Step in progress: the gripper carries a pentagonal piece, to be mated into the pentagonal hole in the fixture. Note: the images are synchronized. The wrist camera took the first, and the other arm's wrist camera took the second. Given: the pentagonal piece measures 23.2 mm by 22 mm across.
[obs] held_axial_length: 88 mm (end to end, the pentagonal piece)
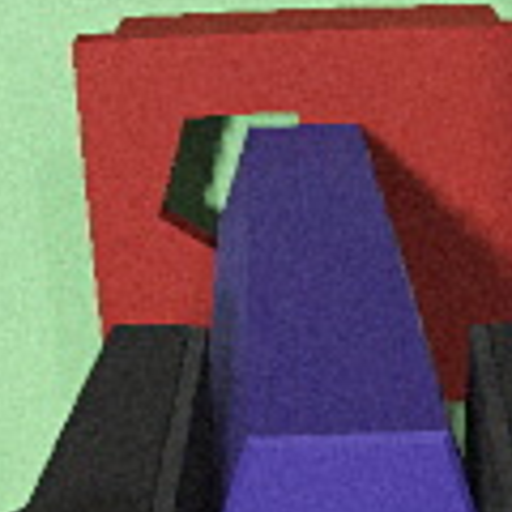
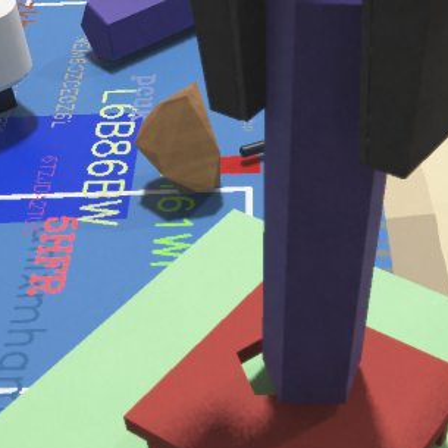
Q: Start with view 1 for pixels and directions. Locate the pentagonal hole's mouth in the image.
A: (244, 186)
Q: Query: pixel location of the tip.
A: (304, 195)
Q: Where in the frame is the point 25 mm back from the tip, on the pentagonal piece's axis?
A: (312, 259)
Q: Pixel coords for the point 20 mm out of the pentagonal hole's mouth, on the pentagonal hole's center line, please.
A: (237, 240)
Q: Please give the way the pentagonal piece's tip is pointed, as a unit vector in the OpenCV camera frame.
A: [-0.06, -0.43, 0.90]
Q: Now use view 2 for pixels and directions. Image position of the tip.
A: (311, 373)
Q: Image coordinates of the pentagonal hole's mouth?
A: (285, 362)
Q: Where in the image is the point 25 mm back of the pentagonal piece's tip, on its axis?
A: (318, 291)
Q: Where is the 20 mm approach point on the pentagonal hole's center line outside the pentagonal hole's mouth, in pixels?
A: (283, 299)
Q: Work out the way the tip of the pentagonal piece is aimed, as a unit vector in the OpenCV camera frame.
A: [-0.02, 0.62, 0.78]
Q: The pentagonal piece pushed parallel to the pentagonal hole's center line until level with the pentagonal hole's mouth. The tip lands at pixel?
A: (311, 378)
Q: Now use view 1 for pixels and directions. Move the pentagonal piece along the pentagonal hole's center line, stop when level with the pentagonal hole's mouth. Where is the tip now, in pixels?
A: (304, 190)
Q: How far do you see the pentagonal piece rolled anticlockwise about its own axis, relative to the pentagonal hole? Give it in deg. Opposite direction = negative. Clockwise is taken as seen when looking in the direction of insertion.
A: -1.4
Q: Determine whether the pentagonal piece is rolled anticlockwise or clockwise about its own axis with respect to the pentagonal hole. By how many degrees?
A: 1.4° clockwise
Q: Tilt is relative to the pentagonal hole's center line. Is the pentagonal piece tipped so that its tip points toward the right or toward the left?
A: Its tip points toward the left.
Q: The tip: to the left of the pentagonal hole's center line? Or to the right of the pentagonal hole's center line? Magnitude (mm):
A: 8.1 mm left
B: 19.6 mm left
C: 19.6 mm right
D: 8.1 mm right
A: D
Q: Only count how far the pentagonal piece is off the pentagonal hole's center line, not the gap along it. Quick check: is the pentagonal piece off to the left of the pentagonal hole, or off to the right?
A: It's off to the right.
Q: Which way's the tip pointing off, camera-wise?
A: Away from the camera.
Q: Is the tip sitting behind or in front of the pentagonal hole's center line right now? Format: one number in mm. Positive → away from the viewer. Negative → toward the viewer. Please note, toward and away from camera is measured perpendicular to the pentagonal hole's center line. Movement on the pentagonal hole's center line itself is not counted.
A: 0.0
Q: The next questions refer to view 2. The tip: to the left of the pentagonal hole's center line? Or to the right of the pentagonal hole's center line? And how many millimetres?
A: 6.1 mm right
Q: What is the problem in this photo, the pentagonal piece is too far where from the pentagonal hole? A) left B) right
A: B
